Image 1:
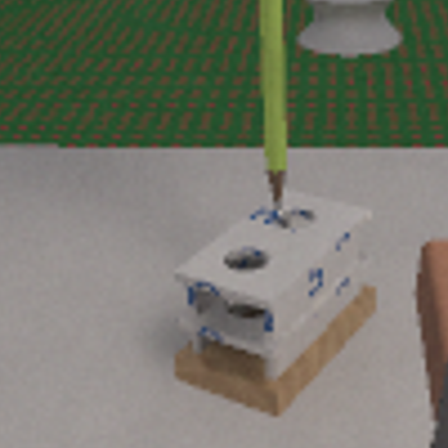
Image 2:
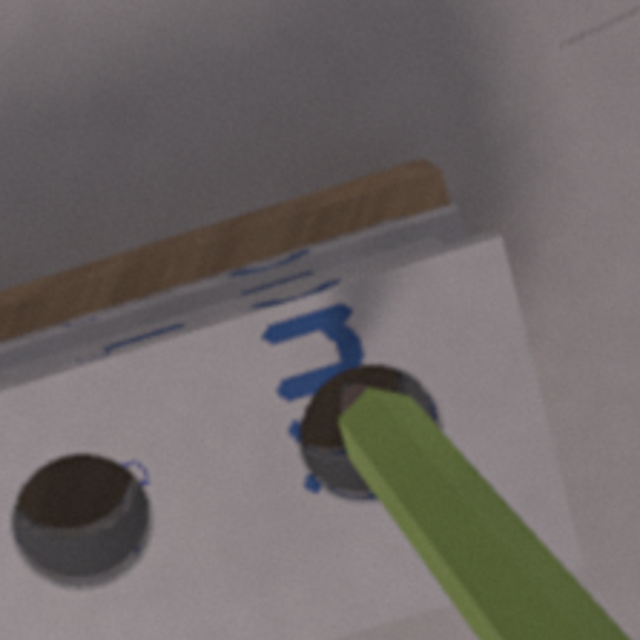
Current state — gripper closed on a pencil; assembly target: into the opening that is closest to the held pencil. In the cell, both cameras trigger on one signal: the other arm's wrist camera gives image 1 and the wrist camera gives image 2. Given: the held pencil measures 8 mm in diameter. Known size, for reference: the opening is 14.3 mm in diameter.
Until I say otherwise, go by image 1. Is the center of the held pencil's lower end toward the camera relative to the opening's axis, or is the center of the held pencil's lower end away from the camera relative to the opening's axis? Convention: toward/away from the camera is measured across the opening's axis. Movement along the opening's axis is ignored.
Away
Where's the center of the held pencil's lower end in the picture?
(277,211)
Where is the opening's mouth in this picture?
(294,218)
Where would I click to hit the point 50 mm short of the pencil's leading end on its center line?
(273,73)
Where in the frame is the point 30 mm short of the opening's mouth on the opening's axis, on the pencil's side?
(292,138)
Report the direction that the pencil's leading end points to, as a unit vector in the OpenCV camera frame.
[0.03, 0.94, 0.34]
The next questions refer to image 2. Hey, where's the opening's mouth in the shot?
(370,433)
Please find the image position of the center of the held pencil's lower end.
(347,386)
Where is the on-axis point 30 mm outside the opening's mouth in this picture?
(435,517)
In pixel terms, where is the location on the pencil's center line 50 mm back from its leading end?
(463,531)
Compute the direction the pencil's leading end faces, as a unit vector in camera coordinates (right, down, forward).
[0.00, -0.28, 0.96]
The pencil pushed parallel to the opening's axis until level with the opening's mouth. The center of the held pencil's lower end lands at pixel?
(343,382)
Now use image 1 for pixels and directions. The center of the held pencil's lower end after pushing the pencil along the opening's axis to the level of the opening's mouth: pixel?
(277,215)
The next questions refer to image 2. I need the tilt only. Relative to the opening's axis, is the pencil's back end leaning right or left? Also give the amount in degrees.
0 degrees
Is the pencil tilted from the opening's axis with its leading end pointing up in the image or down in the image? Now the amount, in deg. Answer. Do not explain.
0 degrees
